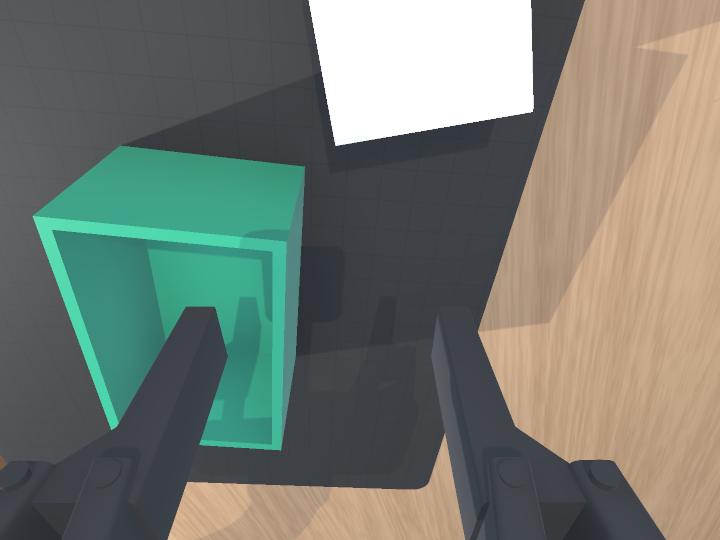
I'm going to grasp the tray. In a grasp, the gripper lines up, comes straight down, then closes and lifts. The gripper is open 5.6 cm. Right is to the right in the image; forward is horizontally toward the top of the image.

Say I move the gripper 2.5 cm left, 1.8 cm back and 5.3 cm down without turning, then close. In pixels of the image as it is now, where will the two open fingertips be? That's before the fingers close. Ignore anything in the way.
[200, 269] and [345, 269]

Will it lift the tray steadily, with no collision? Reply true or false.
true

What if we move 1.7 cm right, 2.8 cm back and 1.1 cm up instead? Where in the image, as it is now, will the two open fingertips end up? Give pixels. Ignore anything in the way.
[292, 432] and [491, 432]

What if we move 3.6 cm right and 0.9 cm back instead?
[357, 356] and [560, 356]

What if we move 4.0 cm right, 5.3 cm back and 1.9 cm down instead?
[369, 399] and [519, 399]
